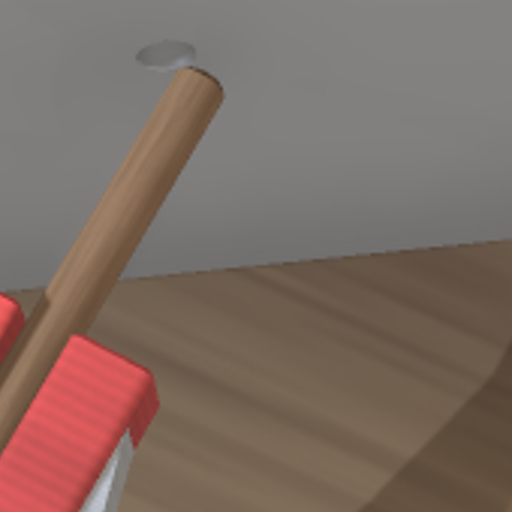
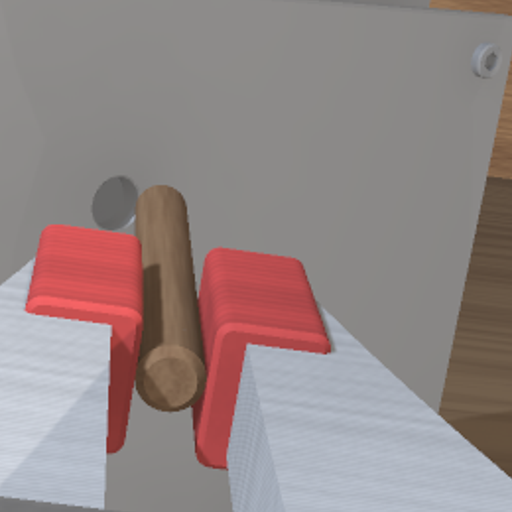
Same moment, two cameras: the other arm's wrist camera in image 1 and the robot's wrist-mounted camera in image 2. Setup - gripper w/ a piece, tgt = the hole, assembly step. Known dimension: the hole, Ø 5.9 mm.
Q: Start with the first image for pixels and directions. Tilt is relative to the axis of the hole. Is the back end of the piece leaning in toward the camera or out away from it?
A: away
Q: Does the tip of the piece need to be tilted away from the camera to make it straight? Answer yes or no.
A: yes
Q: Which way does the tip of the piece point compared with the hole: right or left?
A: Right
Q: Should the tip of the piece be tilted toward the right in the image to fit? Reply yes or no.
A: no
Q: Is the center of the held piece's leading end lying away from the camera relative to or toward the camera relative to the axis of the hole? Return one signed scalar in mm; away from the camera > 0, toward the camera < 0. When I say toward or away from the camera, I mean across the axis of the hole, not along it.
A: 0
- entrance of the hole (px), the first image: [166, 55]
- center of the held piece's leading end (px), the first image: [204, 78]
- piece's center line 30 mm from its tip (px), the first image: [53, 331]
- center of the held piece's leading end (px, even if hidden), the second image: [160, 208]
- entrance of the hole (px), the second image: [116, 204]
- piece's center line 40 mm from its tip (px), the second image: [168, 337]
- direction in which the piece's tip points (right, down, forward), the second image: [-0.04, -0.34, 0.94]
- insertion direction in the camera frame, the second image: [-0.60, -0.32, 0.74]
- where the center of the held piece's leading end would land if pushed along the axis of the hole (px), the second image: [143, 200]
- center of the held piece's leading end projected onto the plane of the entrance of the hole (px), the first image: [201, 50]
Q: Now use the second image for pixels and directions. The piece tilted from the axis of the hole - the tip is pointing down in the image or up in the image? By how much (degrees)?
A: up, 14°
